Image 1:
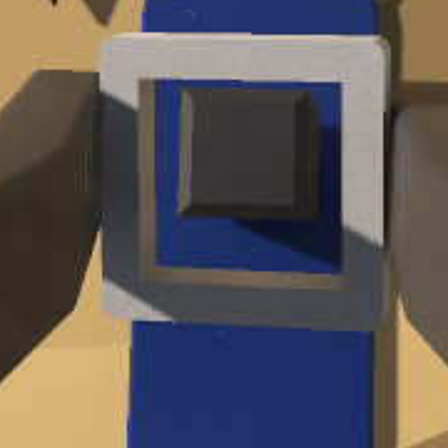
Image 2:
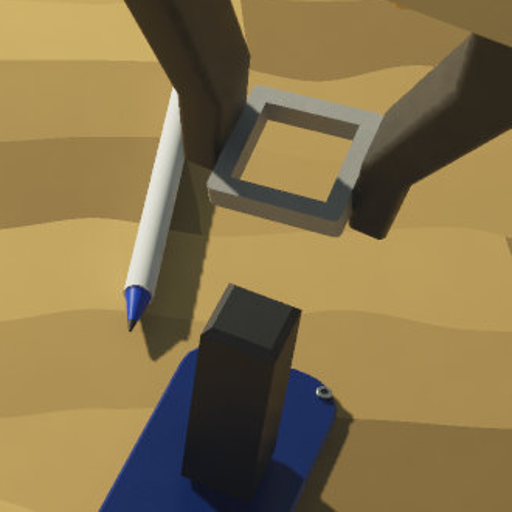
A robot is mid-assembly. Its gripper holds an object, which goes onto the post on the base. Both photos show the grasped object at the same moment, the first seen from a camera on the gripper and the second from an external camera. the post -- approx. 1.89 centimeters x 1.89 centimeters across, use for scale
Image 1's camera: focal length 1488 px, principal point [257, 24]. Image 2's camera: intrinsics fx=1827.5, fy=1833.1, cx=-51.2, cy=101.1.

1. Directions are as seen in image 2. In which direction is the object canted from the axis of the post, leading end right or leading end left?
Right
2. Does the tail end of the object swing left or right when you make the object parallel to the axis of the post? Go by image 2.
Right
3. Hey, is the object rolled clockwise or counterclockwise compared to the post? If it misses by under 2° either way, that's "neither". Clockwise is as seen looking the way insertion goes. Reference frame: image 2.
neither
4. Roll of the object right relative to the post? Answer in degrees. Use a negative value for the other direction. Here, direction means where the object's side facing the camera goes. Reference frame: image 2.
0
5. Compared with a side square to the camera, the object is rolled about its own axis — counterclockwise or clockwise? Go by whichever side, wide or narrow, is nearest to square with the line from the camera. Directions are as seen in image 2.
Clockwise
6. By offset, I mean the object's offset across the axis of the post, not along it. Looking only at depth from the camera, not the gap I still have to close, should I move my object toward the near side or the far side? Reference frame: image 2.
Toward the far side.
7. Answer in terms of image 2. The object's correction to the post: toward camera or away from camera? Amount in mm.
Away from camera, 6 mm.
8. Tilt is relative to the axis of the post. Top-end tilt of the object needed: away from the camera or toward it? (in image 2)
The top end needs tilting 11° away from the camera.
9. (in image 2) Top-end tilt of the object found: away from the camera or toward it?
The top end is tilted 11° toward the camera.
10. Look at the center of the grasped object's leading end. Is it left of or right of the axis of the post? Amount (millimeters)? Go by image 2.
Right, 4 mm
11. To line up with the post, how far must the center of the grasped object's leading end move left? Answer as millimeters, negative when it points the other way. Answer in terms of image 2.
4
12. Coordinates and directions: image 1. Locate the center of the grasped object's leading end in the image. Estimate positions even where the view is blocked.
[251, 172]
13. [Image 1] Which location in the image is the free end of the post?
[242, 152]
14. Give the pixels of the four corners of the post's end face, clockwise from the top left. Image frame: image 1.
[193, 100], [295, 102], [293, 205], [190, 203]
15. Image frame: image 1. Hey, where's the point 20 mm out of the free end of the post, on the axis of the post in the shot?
[231, 145]
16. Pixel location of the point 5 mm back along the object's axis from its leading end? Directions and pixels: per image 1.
[241, 181]
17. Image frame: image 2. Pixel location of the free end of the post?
[252, 316]
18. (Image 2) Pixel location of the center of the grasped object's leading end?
[297, 168]
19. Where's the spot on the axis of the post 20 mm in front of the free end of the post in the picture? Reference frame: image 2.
[262, 260]
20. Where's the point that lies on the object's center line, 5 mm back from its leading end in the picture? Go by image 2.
[295, 154]
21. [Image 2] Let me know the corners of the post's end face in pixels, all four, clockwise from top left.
[234, 285], [292, 307], [270, 349], [212, 327]
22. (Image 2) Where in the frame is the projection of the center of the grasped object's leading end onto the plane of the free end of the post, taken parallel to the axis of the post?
[266, 338]
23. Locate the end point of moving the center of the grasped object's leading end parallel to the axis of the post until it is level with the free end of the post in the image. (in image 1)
[279, 185]
